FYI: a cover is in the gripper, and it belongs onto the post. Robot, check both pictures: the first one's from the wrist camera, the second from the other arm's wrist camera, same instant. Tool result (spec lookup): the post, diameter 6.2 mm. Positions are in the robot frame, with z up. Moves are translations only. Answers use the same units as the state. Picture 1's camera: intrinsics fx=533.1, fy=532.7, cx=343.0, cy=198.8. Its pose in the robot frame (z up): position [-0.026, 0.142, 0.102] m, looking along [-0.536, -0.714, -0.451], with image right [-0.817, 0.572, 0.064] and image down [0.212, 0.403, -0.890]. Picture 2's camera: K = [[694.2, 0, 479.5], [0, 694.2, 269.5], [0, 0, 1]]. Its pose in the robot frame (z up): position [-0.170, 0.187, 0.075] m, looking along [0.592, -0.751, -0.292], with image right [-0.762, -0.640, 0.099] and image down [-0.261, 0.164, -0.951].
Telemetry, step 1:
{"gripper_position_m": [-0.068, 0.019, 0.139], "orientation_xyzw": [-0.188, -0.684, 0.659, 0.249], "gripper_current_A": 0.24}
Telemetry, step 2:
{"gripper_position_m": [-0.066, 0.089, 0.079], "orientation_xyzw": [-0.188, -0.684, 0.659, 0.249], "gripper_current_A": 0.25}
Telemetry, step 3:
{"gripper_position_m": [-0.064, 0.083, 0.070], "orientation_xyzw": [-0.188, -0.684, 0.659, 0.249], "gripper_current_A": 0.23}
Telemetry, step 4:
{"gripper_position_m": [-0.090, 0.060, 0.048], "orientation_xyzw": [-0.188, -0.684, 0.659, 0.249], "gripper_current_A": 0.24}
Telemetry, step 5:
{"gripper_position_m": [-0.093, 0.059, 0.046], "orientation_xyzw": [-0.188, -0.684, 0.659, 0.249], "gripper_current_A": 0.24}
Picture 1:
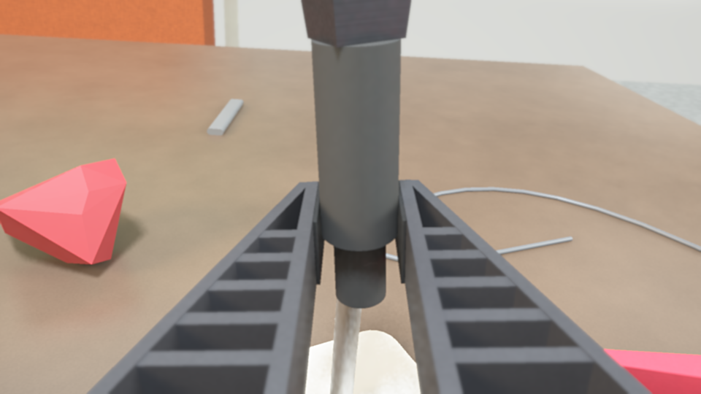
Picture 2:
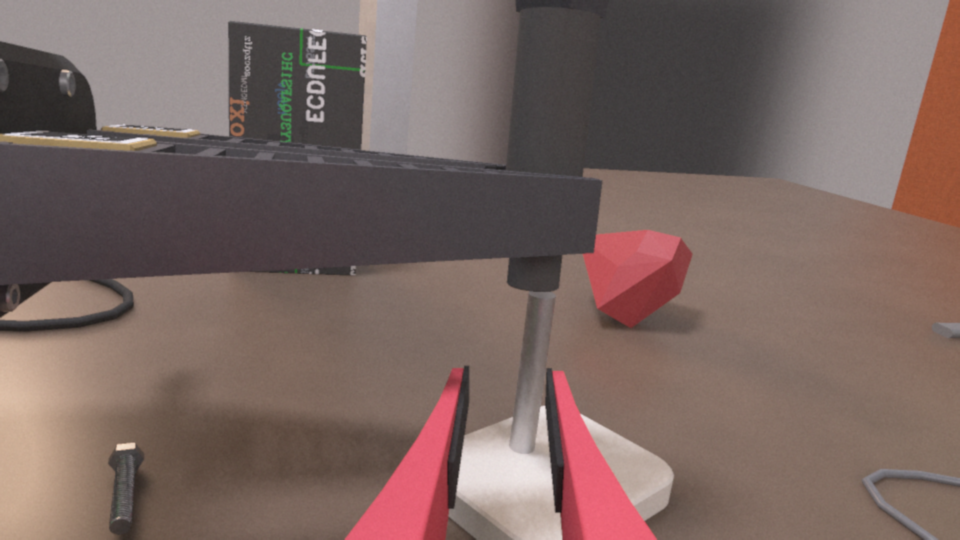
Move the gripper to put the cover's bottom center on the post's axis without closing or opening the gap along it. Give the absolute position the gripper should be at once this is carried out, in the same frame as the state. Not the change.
[-0.093, 0.055, 0.046]
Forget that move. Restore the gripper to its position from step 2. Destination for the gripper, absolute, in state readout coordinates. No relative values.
[-0.066, 0.089, 0.079]
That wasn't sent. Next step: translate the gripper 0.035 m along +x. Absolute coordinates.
[-0.058, 0.059, 0.046]
